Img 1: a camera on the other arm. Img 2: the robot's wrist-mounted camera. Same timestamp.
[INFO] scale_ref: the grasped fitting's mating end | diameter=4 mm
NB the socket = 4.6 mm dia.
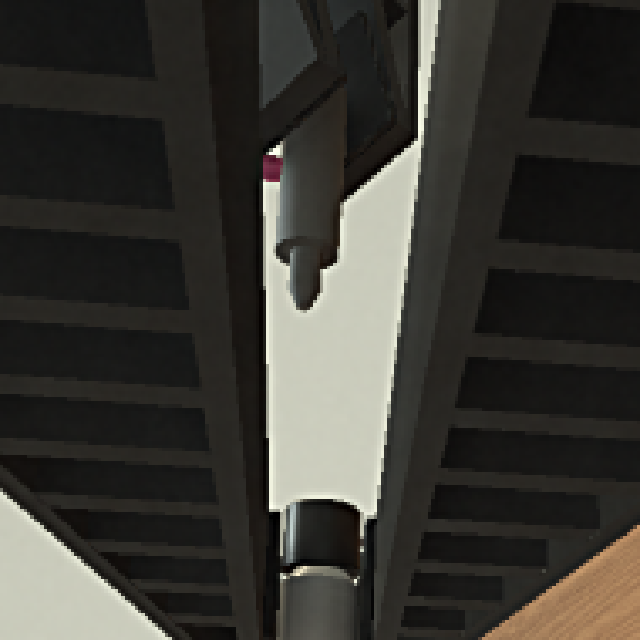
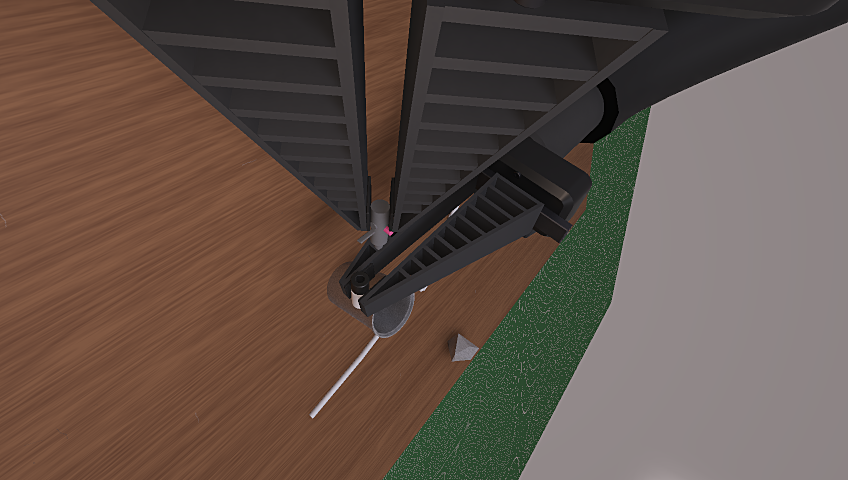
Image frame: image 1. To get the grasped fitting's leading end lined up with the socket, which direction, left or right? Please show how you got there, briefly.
Tip at (303, 307), socket at (324, 510)
Gap along the axis ≈ 22.7 mm
Pushed straight in, it lands at (292, 484)
Its miss has a component of 33.7 px left
Scale that way ≈ 8.25 px/mm
Offset = 33.7 / 8.25 = 4.1 mm
=> Right

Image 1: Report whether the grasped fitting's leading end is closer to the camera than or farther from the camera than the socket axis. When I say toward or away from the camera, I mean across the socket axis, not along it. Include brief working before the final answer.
Image 1: tip at (303, 307), socket at (324, 510)
Image 2: tip at (378, 248), socket at (360, 278)
Let g be the gap along the axis, d the offset away from image 1's camera, and s the offset to the right in image 1
s ≈ -4.1 mm
In image 1 it looks 24.2 mm out along the axis: 0.94 g - 0.33 d = 24.2
In image 2 it looks 9.0 mm across the axis (right is positive): -0.76 d - 0.65 s = 9.0
Solving: g = 22.8 mm, d = -8.3 mm
=> Closer

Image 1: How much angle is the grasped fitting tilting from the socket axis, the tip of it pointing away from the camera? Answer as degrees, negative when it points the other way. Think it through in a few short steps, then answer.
Tip at (303, 307)
20 mm back along its center line: (312, 160)
If it were straight, that would be at (313, 160)
The difference has a component of 0.3 px closer to the camera
At about 4.82 px/mm, that's 0.3 / 4.82 = 0.1 mm
Its rear end leans asin(0.1 / 20) = 0° that way
=> 0

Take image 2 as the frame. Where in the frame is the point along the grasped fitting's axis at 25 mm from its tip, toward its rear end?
(380, 213)

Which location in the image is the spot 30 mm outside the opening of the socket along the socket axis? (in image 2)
(358, 243)

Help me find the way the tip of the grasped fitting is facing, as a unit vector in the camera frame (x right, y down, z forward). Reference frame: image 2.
[-0.12, 0.61, 0.78]

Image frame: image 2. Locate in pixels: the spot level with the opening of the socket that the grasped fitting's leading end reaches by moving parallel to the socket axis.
(377, 274)
